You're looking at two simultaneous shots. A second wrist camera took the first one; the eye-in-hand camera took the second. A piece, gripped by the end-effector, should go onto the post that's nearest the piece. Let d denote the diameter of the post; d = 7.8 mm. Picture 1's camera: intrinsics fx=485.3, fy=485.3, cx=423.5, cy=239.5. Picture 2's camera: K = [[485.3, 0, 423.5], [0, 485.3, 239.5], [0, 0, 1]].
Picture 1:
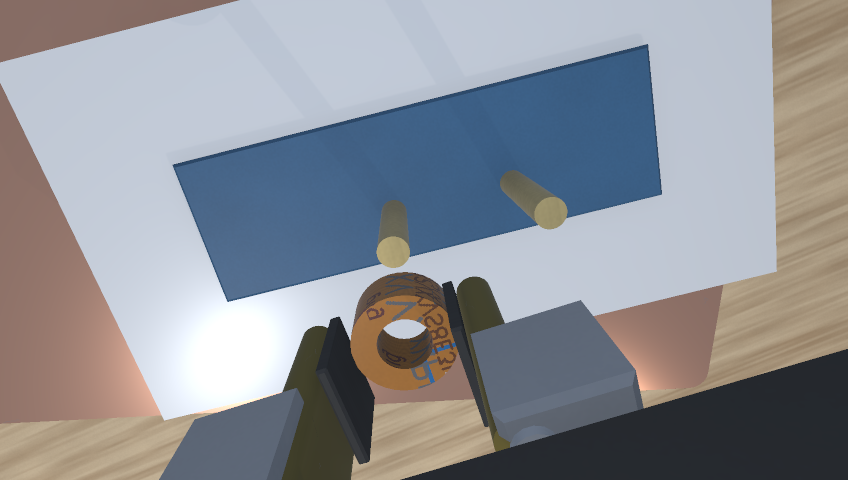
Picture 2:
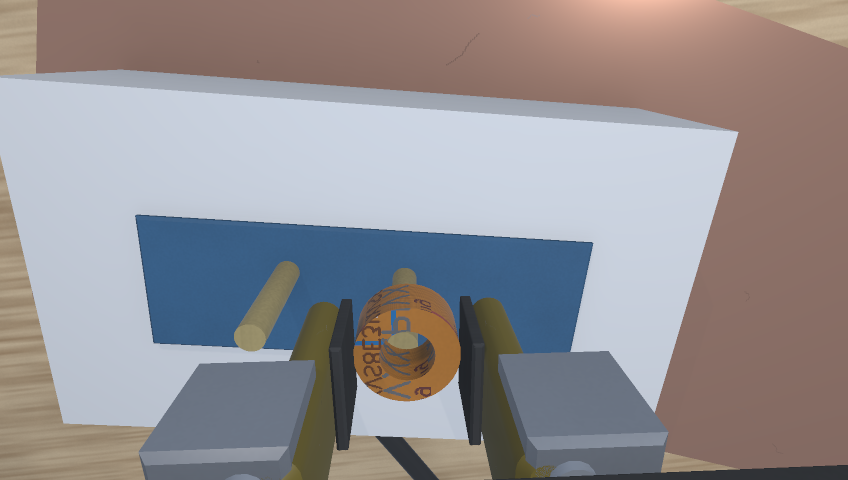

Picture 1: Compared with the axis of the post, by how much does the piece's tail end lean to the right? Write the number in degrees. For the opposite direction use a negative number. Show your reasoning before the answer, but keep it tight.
Leading end at (404, 316)
10 mm back along its center line: (404, 340)
If it were straight, that would be at (405, 338)
The difference has a component of 0.5 px to the left
At about 4.99 px/mm, that's 0.5 / 4.99 = 0.1 mm
Its tail end leans asin(0.1 / 10) = 1° that way, so its leading end points to the right
=> -1
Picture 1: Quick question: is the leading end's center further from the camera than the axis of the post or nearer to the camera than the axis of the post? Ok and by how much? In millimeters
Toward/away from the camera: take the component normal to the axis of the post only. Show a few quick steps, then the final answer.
Picture 1: leading end at (404, 316), post at (393, 252)
Picture 2: leading end at (406, 327), post at (402, 345)
Let g be the gap along the axis, d the offset away from picture 1's camera, and s the offset to the right in picture 1
s ≈ 2.4 mm
In picture 1 it looks 14.1 mm out along the axis: 0.32 g + 0.95 d - 0.03 s = 14.1
In picture 2 it looks -4.0 mm out along the axis: 0.55 g - 0.81 d - 0.23 s = -4.0
Solving: g = 10.5 mm, d = 11.4 mm
=> further, 11.4 mm
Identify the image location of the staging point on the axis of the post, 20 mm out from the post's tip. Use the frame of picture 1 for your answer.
(392, 285)
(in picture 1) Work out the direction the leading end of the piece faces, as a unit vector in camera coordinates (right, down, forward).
[-0.04, -0.33, 0.94]
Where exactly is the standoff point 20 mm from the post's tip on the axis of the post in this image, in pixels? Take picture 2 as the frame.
(401, 398)
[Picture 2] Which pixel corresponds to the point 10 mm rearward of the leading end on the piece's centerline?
(407, 351)
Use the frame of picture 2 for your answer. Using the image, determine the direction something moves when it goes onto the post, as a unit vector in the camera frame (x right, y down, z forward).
[-0.02, -0.36, 0.93]
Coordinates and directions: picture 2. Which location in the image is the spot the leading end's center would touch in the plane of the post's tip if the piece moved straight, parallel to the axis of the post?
(407, 304)
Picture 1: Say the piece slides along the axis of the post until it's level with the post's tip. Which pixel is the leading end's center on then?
(403, 297)
